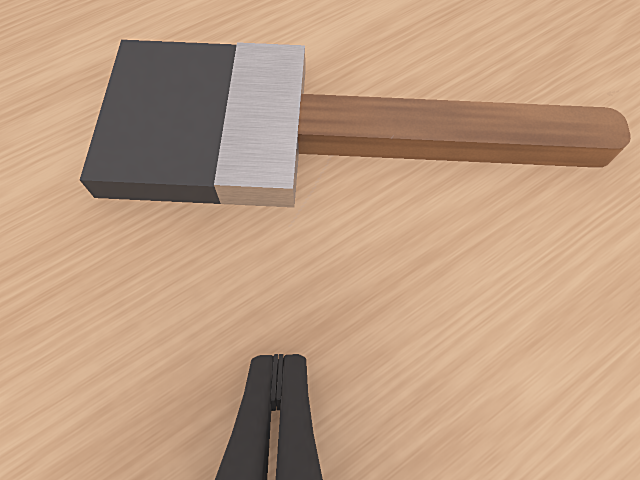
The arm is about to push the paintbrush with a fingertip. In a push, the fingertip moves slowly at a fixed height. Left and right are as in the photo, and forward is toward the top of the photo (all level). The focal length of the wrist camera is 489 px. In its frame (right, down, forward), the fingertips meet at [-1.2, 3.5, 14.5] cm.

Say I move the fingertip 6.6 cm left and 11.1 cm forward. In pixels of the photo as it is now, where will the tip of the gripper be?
[118, 71]

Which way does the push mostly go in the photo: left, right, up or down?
up

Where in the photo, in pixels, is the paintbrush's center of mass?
[293, 123]

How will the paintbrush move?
It slides, and turns clockwise by about 25° (seen from above).
